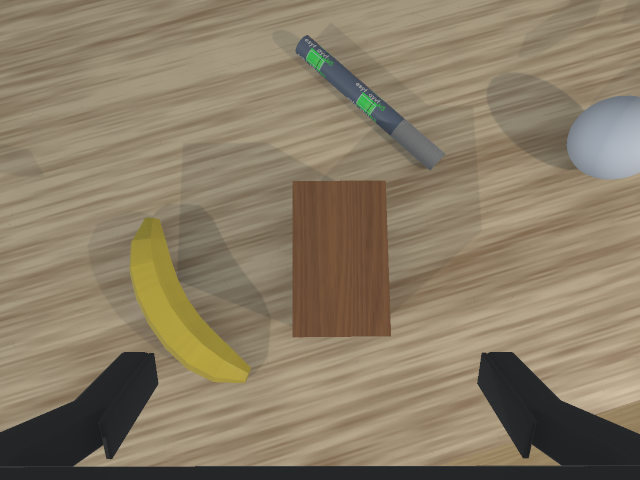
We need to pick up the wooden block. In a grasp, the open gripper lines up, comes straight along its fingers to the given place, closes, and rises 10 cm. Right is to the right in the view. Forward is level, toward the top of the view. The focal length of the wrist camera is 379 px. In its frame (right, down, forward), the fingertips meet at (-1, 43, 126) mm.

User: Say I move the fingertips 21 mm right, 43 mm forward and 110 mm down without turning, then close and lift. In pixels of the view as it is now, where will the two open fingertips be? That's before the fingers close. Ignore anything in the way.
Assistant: (267, 263) and (435, 263)

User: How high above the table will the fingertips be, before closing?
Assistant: 41 mm

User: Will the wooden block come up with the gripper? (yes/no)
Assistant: yes

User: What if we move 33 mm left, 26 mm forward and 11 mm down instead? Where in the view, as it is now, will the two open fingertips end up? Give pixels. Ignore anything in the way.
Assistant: (83, 289) and (373, 289)

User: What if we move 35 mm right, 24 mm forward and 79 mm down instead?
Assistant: (284, 294) and (479, 294)

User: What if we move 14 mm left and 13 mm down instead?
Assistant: (132, 361) and (425, 361)
